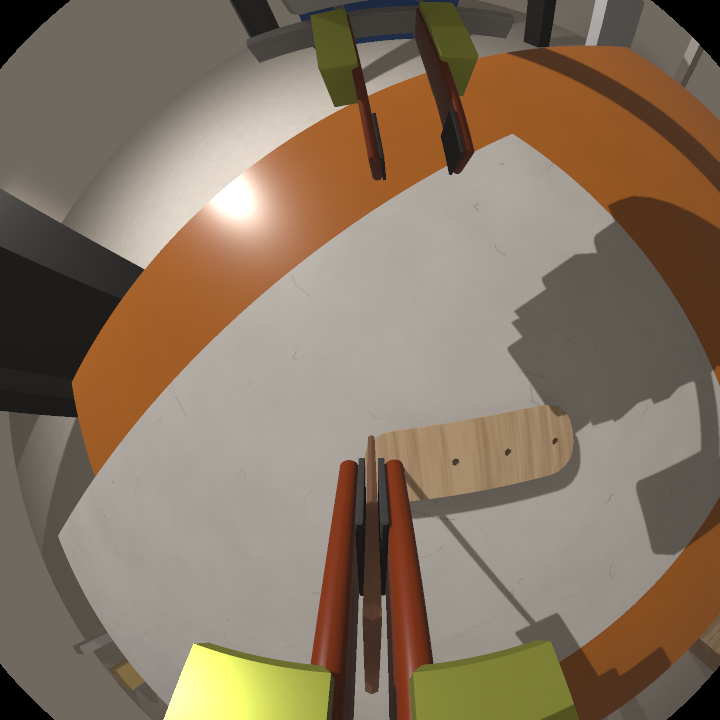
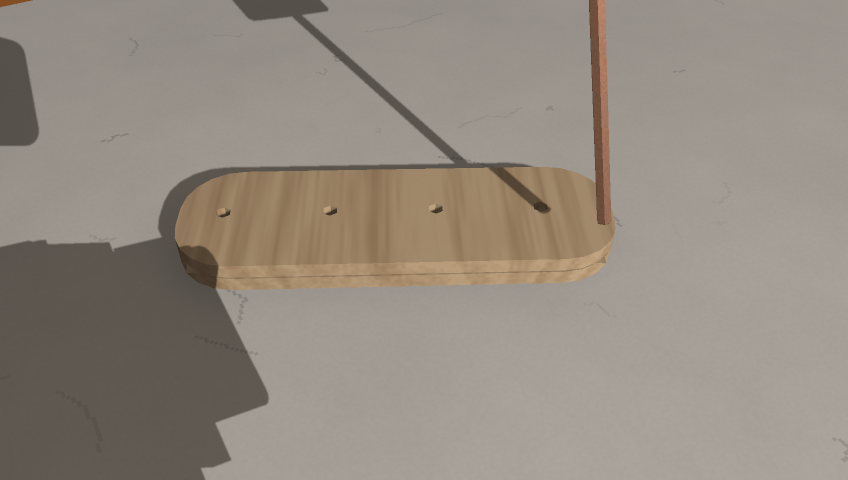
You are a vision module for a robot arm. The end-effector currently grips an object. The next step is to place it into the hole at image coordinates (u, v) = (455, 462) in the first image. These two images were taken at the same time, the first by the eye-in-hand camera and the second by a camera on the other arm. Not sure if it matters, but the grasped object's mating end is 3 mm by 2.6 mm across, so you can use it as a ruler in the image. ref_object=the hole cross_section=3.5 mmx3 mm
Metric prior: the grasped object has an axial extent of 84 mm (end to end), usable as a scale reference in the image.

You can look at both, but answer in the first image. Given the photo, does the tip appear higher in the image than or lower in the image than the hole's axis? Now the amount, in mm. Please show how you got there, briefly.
Tip at (371, 438), hole at (455, 462)
Gap along the axis ≈ 8.8 mm
Pushed straight in, it lands at (374, 436)
Its miss has a component of 26.6 px up in the image
Scale that way ≈ 2.36 px/mm
Offset = 26.6 / 2.36 = 11.3 mm
Final answer: Higher, 11.3 mm
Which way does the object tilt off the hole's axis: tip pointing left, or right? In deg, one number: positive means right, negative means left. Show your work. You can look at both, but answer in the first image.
Tip at (371, 438)
50 mm back along its center line: (371, 505)
If it were straight, that would be at (334, 457)
The difference has a component of 35.8 px right
At about 4.3 px/mm, that's 35.8 / 4.3 = 8.3 mm
Its tail end leans asin(8.3 / 50) = 10° that way, so its tip points left
Final answer: -10
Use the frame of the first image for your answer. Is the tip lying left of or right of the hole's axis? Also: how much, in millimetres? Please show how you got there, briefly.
Tip at (371, 438), hole at (455, 462)
Gap along the axis ≈ 8.8 mm
Pushed straight in, it lands at (374, 436)
Its miss has a component of 81.8 px left
Scale that way ≈ 2.4 px/mm
Offset = 81.8 / 2.4 = 34.1 mm
Final answer: Left, 34.1 mm
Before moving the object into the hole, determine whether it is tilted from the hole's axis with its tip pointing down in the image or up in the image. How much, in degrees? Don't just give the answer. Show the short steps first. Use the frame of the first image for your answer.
Tip at (371, 438)
50 mm back along its center line: (371, 505)
If it were straight, that would be at (334, 457)
The difference has a component of 48.6 px down in the image
At about 4.17 px/mm, that's 48.6 / 4.17 = 11.7 mm
Its tail end leans asin(11.7 / 50) = 14° that way, so its tip points up in the image
Final answer: Up, 14 degrees
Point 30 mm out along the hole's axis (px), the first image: (466, 478)
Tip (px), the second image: (604, 222)
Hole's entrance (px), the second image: (435, 208)
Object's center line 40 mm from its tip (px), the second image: (597, 18)
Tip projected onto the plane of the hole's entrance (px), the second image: (597, 254)
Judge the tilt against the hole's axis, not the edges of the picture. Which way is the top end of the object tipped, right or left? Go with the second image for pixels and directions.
It's tipped left.
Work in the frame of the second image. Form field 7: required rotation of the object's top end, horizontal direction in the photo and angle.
Right, 11°
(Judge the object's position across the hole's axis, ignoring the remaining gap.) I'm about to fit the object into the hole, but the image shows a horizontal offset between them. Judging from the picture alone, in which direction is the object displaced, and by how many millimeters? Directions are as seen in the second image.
Right, 34.8 mm.
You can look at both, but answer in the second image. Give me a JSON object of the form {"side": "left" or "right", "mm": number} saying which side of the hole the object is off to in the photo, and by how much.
{"side": "right", "mm": 34.8}
